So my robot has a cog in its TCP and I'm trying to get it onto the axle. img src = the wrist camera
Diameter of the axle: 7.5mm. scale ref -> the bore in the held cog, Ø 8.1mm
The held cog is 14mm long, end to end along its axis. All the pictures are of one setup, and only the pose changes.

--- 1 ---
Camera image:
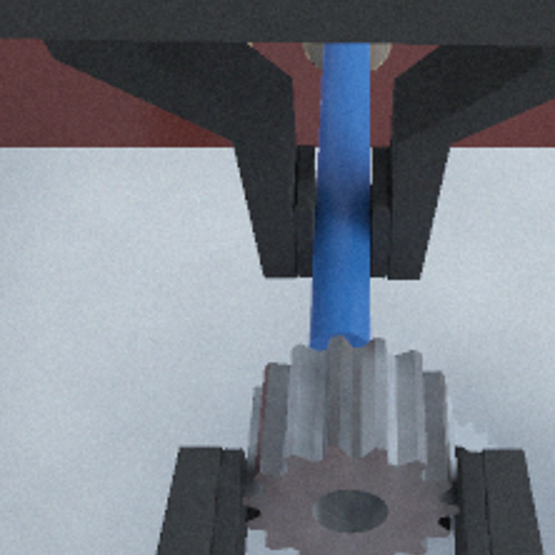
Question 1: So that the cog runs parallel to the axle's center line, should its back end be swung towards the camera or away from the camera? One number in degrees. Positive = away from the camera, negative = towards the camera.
6

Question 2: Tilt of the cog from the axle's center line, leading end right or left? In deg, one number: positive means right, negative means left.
0

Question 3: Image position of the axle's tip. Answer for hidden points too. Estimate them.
(339, 350)

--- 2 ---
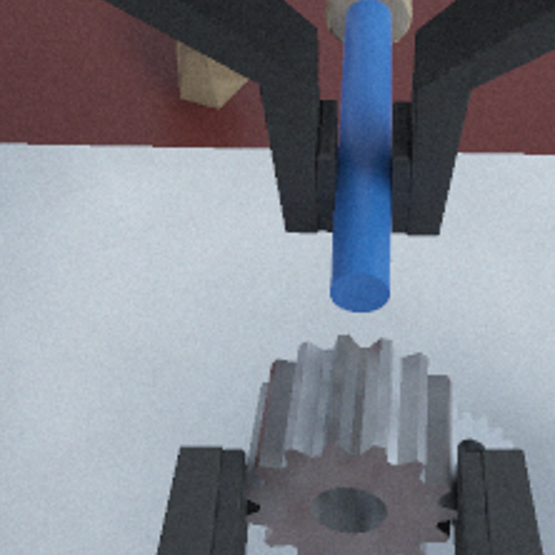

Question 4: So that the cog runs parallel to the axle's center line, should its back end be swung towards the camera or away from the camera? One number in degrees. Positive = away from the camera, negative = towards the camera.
5

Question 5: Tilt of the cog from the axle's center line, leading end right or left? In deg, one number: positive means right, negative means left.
3

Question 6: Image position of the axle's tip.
(360, 293)

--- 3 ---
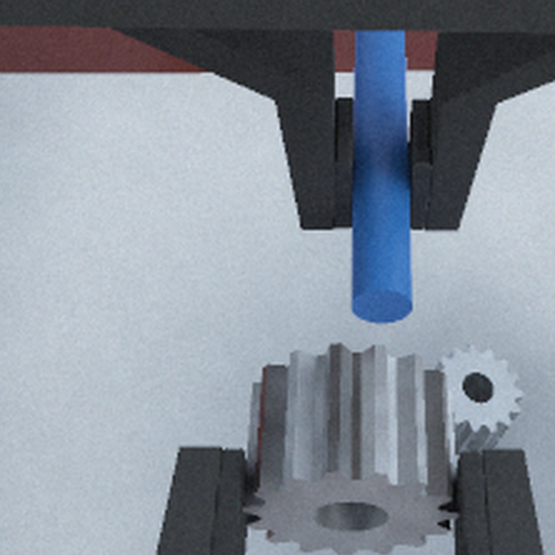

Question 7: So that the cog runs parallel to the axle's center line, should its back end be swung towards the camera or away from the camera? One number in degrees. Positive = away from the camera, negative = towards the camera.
0

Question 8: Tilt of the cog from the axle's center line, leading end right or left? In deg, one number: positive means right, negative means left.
0

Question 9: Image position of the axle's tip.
(381, 307)

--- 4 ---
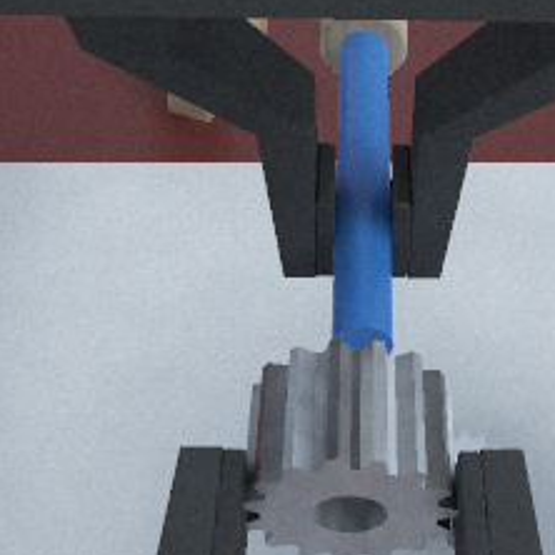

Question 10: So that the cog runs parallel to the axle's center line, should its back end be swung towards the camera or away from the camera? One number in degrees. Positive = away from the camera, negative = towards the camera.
-1

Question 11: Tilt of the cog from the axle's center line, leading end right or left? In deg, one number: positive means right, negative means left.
0

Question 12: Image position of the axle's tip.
(362, 345)

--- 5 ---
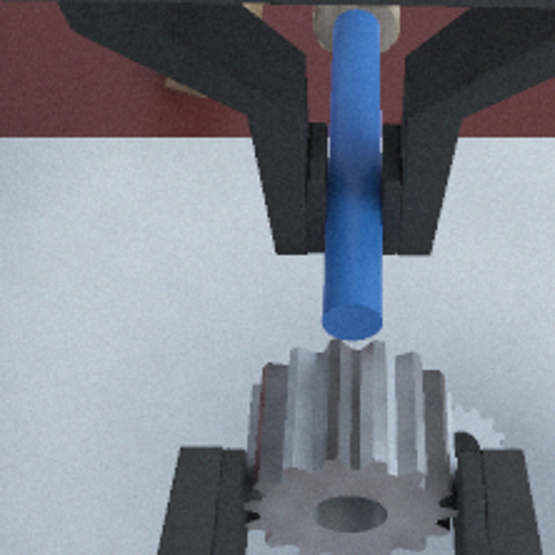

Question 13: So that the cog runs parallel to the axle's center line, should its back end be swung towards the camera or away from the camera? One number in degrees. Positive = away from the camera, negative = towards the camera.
0

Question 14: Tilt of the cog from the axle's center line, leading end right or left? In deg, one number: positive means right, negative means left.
0

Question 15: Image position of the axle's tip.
(352, 322)

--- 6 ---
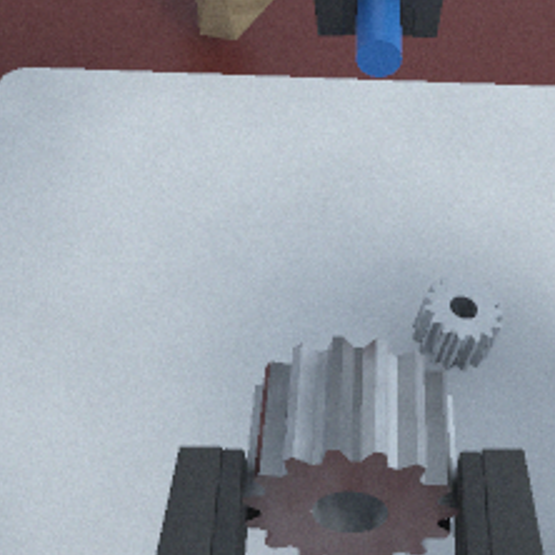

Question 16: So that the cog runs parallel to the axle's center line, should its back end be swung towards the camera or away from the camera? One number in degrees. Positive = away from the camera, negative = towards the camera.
0

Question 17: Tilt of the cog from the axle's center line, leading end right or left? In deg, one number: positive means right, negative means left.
1

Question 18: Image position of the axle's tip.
(379, 58)

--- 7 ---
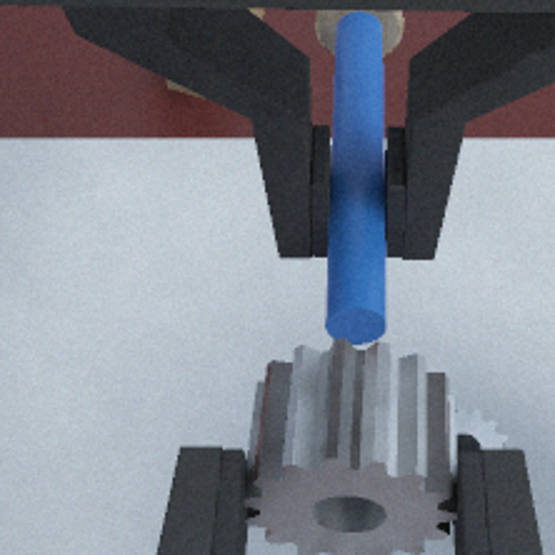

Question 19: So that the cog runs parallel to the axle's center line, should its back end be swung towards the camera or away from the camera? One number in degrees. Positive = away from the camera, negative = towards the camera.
0

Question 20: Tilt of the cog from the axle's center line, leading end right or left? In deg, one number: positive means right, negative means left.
2

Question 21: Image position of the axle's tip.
(356, 326)

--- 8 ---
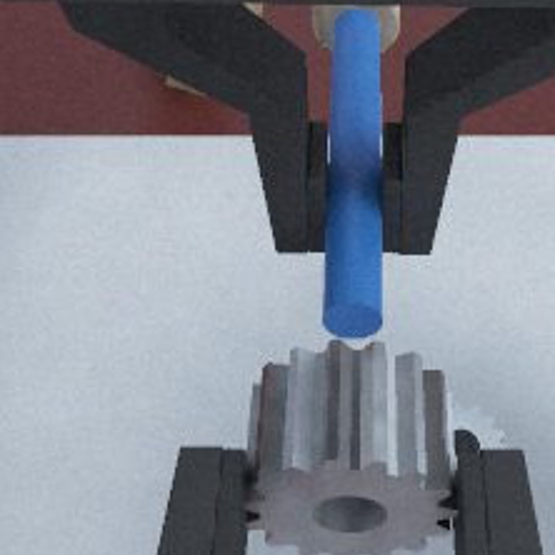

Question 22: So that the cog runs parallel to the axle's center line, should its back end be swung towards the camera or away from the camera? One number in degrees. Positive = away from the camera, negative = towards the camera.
0

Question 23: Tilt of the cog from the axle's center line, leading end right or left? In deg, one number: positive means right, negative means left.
0

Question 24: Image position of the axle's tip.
(352, 321)
